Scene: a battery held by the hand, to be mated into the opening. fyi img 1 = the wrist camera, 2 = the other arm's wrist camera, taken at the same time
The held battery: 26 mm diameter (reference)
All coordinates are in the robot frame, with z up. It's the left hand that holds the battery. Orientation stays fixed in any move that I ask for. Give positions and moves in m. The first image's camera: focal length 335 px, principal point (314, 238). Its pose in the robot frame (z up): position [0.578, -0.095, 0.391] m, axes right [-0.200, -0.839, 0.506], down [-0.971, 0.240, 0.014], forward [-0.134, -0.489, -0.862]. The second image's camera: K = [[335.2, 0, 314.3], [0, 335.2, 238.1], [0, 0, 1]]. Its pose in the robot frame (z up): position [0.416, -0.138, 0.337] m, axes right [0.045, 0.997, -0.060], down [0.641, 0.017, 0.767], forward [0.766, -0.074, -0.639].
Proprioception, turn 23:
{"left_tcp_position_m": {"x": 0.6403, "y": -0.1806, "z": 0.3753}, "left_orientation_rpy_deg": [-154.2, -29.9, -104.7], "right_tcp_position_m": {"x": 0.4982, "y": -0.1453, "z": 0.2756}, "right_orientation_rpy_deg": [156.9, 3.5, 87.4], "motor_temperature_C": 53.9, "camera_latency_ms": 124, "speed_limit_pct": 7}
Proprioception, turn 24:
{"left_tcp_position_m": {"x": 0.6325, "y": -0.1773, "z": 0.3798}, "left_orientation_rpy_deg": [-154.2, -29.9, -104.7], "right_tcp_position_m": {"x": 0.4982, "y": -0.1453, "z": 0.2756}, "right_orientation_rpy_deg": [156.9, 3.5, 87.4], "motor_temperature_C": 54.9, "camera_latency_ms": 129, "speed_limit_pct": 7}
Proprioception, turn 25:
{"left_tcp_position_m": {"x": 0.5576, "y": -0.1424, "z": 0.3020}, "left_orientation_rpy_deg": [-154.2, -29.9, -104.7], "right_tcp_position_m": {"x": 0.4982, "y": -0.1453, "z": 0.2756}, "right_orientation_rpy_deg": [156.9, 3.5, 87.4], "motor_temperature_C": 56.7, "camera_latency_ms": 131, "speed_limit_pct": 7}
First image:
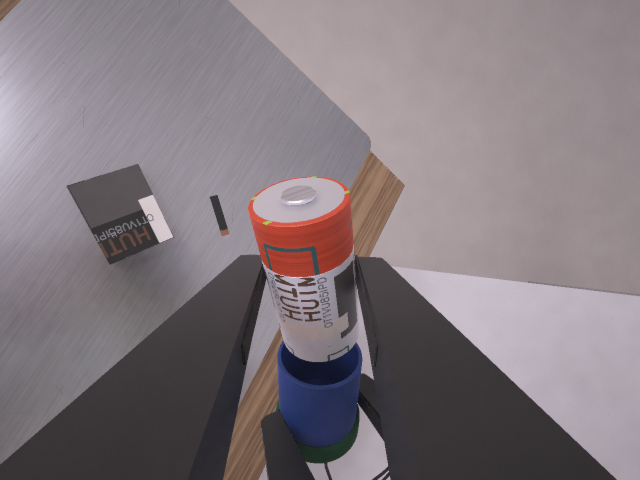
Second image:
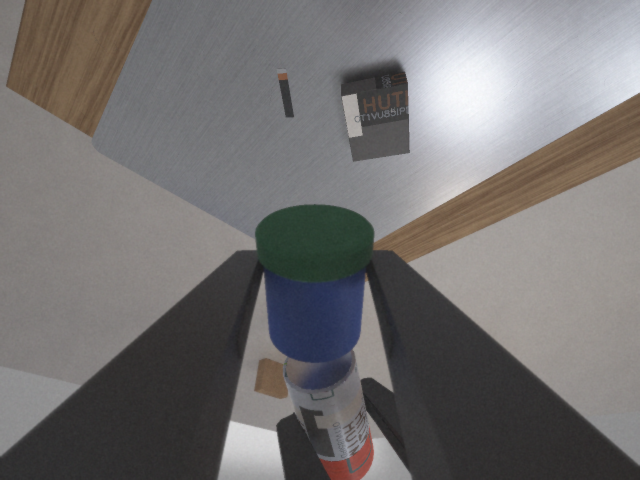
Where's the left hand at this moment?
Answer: {"x": 0.5576, "y": -0.1424, "z": 0.3020}
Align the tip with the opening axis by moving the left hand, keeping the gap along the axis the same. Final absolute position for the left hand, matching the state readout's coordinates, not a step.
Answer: {"x": 0.5584, "y": -0.1439, "z": 0.2998}
